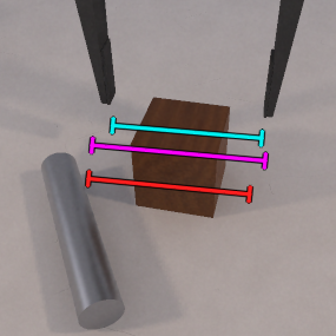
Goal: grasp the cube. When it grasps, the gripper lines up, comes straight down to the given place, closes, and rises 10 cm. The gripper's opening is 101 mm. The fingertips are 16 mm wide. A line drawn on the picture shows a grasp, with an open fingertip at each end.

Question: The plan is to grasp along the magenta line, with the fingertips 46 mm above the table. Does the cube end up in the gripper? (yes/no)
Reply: yes
